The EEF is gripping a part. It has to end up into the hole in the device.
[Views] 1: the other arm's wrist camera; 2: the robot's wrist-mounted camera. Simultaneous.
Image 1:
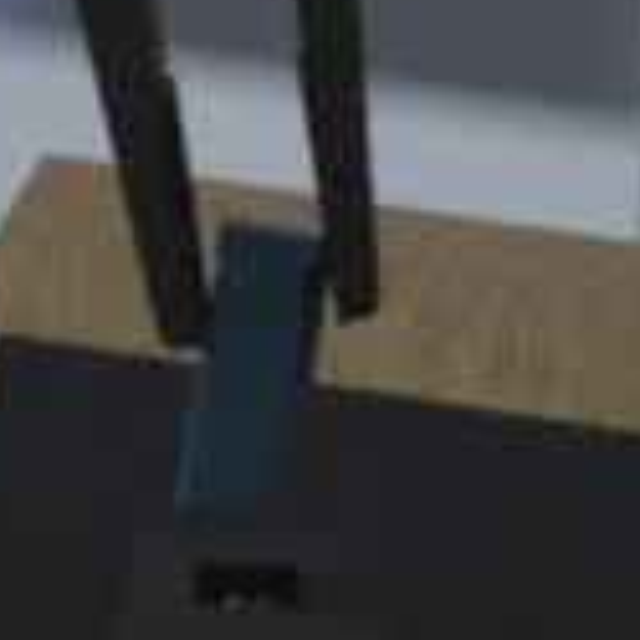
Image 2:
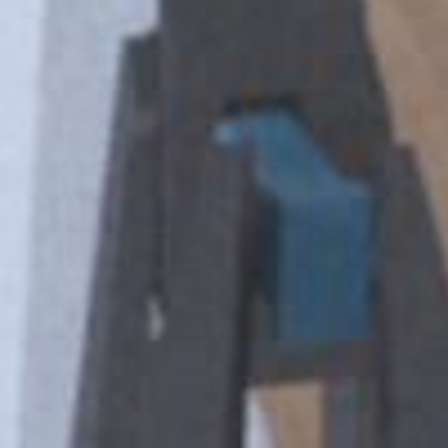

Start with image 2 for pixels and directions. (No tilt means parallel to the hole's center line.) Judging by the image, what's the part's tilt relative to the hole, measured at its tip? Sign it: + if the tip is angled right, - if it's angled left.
-11°
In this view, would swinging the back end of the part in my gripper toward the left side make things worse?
No
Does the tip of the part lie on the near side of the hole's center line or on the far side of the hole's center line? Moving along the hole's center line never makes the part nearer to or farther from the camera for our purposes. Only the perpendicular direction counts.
Near side
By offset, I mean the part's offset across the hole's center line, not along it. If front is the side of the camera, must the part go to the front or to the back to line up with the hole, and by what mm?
To the back, 1.3 mm.
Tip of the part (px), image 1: (225, 504)
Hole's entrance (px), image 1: (246, 584)
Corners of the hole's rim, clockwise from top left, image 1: (196, 564), (297, 564), (300, 605), (192, 605)
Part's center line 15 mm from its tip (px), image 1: (262, 278)
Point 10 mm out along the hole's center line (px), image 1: (246, 428)
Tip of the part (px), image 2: (252, 167)
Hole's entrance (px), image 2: (262, 149)
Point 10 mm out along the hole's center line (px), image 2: (278, 210)
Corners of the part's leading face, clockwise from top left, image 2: (217, 118), (289, 110), (287, 216), (214, 226)
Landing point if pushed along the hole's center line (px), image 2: (245, 139)
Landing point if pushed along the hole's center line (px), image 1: (225, 580)
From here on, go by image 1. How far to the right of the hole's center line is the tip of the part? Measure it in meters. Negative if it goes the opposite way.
-0.0015
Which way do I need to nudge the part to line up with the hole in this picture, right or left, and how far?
Right, 1.5 mm
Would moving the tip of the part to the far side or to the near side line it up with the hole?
Near side
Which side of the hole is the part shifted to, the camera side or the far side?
The far side, 1.0 mm.
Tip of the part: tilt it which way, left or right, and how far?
10° to the right
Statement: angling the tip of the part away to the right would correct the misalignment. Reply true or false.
true
